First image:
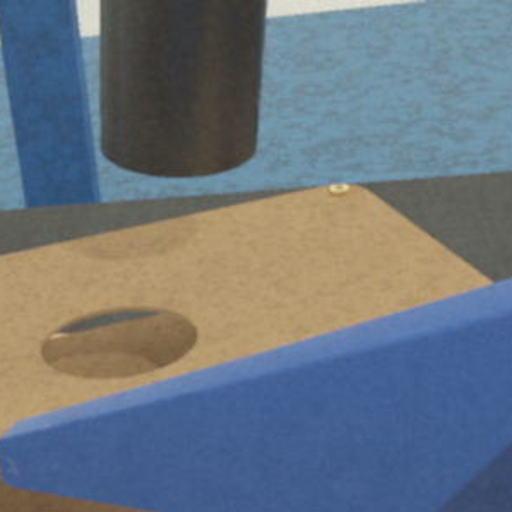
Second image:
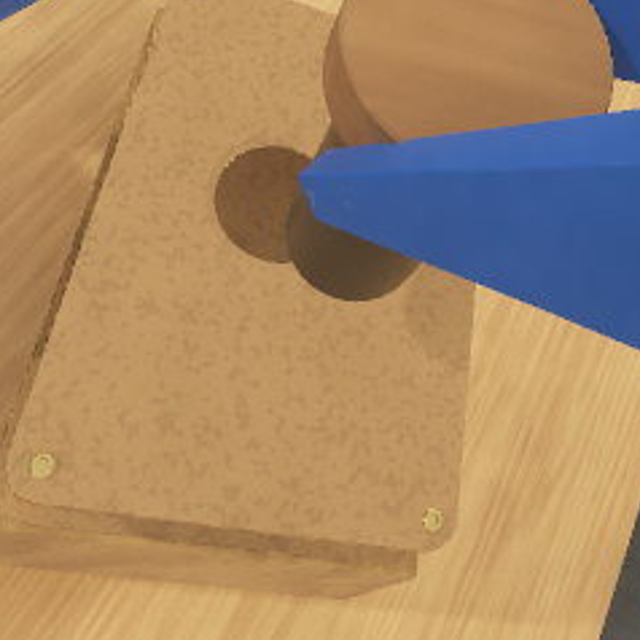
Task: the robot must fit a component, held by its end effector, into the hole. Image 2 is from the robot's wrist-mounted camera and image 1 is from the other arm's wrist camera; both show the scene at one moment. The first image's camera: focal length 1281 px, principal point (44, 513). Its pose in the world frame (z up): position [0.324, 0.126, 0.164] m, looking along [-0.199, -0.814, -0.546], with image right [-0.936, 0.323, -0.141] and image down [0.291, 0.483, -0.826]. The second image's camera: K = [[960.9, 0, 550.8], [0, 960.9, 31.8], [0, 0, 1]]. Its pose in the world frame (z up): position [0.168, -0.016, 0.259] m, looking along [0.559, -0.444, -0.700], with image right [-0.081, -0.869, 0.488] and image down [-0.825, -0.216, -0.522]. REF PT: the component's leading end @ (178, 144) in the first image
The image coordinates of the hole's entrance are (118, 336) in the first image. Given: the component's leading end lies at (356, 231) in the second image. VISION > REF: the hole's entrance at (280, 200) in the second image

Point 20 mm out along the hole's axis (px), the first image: (105, 227)
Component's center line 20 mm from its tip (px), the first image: (182, 24)
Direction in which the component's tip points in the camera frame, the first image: [0.03, 0.78, 0.63]
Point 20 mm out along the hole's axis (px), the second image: (309, 161)
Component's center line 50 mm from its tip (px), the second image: (429, 124)
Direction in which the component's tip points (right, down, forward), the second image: [-0.38, 0.49, 0.79]
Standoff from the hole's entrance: 27.7 mm
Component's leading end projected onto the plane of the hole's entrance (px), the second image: (310, 281)
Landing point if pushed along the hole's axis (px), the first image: (190, 295)
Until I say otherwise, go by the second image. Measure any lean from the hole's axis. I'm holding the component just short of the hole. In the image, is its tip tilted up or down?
Up
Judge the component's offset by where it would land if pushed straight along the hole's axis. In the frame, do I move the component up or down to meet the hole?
up
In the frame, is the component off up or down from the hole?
down
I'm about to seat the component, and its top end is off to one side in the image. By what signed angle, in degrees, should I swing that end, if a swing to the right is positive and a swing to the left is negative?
6.8°
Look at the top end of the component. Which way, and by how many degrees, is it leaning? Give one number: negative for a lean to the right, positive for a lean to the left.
+6.8°
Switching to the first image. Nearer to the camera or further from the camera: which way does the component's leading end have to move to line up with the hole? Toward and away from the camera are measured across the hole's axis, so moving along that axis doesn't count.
Nearer
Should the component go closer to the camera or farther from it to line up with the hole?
Closer
